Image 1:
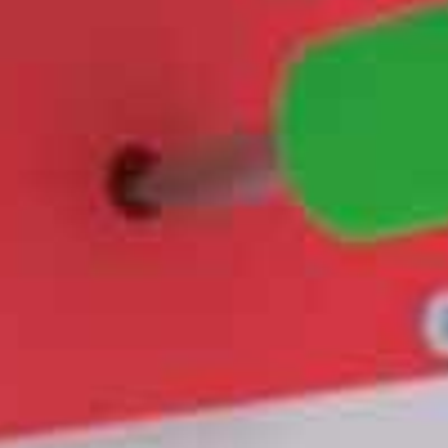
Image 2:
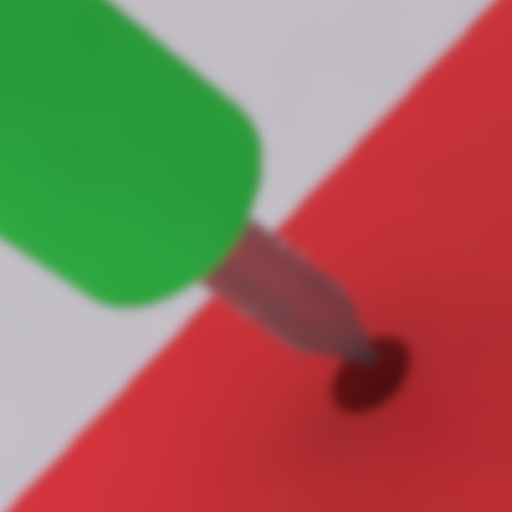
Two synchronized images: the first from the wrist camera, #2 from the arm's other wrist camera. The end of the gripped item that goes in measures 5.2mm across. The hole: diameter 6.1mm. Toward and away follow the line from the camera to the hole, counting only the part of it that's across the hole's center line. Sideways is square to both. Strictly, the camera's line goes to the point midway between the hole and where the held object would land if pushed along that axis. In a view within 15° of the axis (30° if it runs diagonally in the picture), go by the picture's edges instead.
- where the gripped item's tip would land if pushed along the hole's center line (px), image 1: x=129, y=194
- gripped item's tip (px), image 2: x=371, y=357
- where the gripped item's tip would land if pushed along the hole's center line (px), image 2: x=373, y=359
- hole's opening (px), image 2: x=370, y=374
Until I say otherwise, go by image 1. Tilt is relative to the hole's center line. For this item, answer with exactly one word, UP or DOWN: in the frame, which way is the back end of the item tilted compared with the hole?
UP
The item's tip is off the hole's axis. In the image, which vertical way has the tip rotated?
Down
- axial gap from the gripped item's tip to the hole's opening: 0 mm
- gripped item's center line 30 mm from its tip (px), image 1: x=378, y=130
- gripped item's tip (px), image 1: x=131, y=194
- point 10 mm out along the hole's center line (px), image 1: x=209, y=181
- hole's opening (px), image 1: x=137, y=182
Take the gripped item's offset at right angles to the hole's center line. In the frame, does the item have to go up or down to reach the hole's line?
It has to go up in the frame.
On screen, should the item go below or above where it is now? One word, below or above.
above
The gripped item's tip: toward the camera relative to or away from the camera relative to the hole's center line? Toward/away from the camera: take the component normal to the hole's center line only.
toward
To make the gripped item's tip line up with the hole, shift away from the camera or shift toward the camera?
away
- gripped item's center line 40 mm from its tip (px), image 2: x=35, y=109
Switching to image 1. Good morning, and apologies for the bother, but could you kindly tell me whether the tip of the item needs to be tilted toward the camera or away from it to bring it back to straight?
Away
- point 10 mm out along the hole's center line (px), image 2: x=291, y=305
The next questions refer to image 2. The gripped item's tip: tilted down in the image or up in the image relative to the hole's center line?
up
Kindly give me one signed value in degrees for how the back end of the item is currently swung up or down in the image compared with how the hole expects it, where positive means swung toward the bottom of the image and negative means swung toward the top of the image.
+3°
